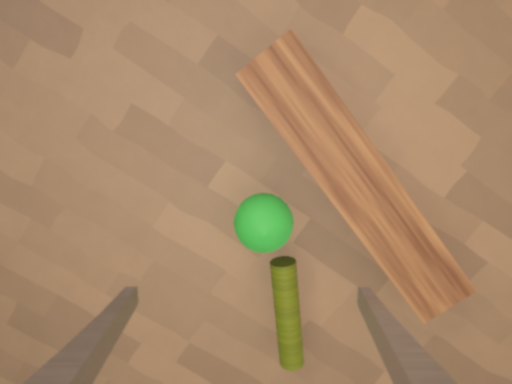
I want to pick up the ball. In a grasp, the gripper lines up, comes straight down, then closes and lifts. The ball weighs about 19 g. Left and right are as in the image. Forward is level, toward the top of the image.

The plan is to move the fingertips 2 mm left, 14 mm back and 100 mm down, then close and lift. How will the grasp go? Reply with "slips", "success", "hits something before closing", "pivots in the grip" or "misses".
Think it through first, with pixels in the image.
Open fingertips: (186, 234) and (312, 234)
Their height above the table: 34 mm
Way in: clear.
The fingers overlap it by 5 mm from their tips.
They meet a corner or a slope.
That's too steep for friction to hold.
Answer: slips
